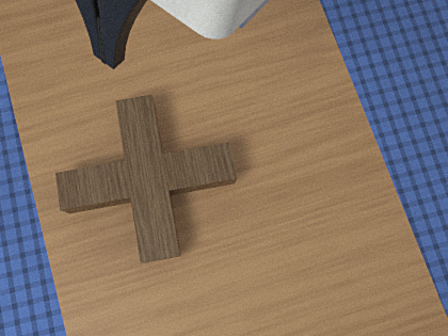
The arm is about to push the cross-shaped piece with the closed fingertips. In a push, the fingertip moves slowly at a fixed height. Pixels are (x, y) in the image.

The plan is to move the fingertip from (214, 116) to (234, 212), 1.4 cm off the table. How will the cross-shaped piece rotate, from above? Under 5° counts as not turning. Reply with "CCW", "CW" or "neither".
CW
